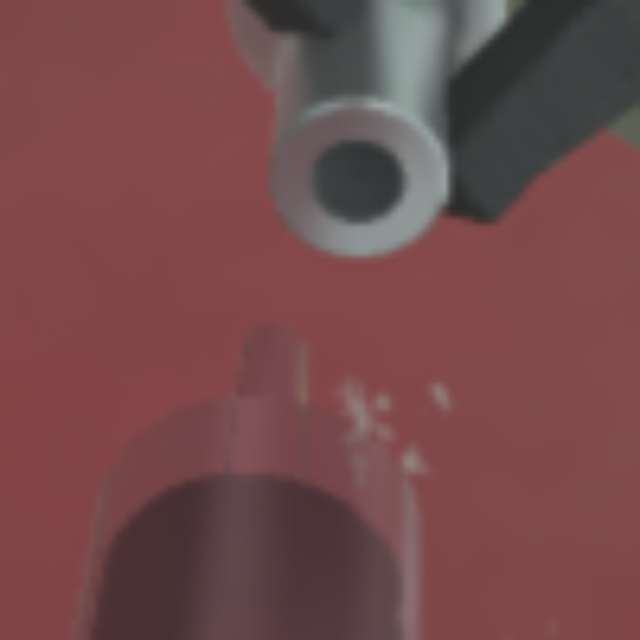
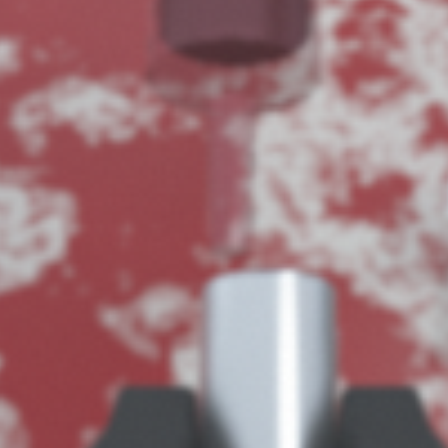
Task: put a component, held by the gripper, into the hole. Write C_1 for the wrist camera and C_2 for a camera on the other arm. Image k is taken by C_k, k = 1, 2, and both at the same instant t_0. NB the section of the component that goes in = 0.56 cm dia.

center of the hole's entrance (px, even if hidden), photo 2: (268, 289)
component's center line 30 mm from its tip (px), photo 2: (234, 7)
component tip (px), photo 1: (274, 349)
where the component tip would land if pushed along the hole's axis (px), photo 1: (280, 296)
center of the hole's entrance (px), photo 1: (357, 182)
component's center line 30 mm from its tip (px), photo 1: (248, 631)
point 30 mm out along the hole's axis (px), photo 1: (347, 430)
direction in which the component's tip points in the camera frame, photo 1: [0.00, -0.62, 0.79]
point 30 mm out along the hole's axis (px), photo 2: (268, 15)
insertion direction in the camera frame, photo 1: [0.00, -0.62, 0.79]
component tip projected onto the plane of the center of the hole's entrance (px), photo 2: (229, 319)
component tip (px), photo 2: (230, 252)
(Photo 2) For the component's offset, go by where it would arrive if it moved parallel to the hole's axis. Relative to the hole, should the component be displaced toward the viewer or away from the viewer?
Toward the viewer
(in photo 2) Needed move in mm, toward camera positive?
10.4 mm
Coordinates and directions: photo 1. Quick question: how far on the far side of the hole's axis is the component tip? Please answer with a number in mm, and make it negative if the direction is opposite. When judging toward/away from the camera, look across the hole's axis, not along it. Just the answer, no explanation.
+10.0
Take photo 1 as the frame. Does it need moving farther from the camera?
No.
